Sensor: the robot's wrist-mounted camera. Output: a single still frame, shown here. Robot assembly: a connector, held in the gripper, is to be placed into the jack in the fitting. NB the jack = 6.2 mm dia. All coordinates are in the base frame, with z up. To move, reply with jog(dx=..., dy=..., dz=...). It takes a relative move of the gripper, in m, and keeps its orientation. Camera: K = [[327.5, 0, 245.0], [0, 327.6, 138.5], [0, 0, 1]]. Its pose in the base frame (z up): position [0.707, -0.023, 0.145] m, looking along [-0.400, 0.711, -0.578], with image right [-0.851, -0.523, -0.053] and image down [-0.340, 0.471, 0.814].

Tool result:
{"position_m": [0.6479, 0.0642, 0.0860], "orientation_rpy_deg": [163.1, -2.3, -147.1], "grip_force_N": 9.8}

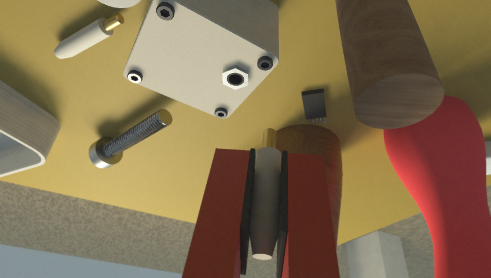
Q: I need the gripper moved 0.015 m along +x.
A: jog(dx=0.0150, dy=0.0000, dz=0.0000)

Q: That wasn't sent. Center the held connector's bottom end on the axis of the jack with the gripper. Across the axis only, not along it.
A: jog(dx=0.0140, dy=0.0074, dz=0.0000)
